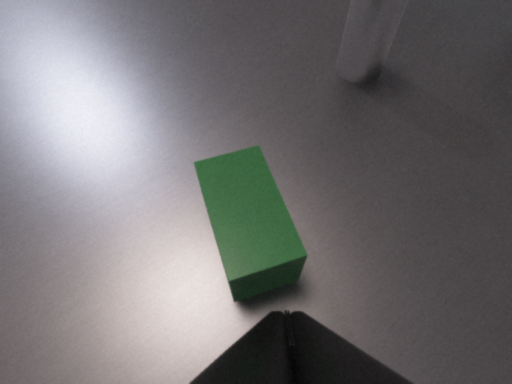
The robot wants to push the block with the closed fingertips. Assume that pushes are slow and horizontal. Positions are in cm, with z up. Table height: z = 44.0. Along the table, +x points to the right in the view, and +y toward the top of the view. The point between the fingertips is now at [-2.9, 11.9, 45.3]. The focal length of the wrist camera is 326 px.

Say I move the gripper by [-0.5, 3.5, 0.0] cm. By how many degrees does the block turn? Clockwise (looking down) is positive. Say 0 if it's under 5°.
-9

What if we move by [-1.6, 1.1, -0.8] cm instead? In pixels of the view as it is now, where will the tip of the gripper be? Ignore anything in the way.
[242, 303]

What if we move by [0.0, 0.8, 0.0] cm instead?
[284, 306]

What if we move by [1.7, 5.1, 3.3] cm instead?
[336, 153]

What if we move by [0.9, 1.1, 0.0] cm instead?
[310, 300]

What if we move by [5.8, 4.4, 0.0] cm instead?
[420, 217]
